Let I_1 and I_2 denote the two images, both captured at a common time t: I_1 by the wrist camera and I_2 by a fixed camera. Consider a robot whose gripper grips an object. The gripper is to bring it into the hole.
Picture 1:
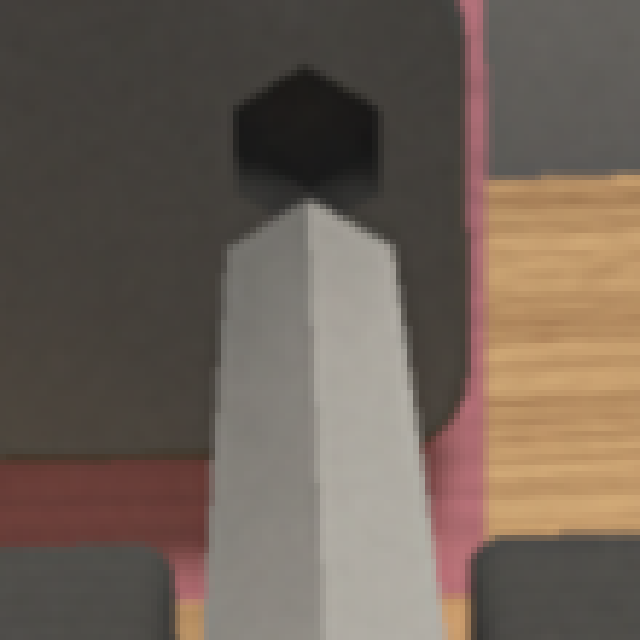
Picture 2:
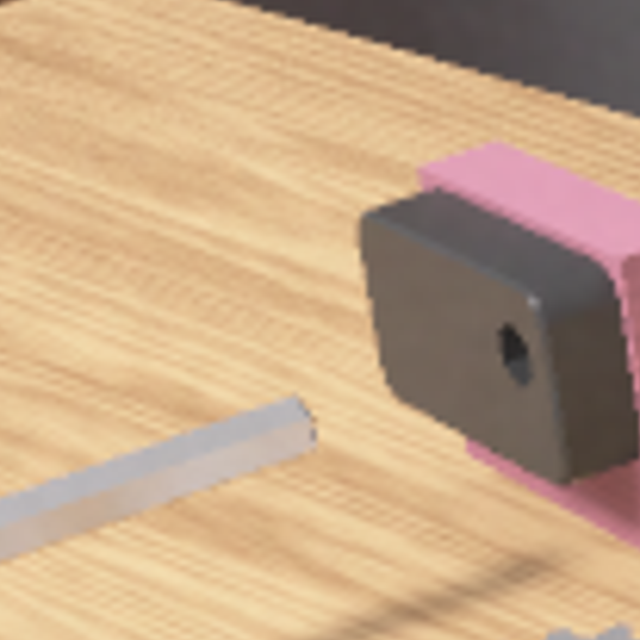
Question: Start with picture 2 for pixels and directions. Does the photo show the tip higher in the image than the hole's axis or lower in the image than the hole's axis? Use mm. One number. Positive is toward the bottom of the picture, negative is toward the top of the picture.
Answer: -1

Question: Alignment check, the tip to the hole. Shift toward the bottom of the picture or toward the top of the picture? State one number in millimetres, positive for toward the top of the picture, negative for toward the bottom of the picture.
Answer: -1

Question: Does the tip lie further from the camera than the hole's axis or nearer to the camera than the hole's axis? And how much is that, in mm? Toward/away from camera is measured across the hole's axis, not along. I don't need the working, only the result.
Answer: 0 mm

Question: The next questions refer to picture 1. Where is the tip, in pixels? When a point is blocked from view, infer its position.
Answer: [311, 291]

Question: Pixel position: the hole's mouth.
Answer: [307, 150]

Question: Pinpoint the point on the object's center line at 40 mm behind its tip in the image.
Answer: [323, 611]

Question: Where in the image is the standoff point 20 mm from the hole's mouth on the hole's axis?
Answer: [310, 241]

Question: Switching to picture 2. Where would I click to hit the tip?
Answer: [304, 424]

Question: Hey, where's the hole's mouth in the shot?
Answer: [515, 355]

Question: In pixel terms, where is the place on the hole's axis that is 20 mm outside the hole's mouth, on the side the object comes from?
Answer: [387, 401]

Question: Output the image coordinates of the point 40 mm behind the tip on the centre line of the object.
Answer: [30, 520]

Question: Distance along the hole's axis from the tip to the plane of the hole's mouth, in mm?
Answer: 32 mm

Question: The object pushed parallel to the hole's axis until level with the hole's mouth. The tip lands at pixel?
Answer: [514, 349]

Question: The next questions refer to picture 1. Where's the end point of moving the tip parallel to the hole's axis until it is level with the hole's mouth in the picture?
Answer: [305, 136]
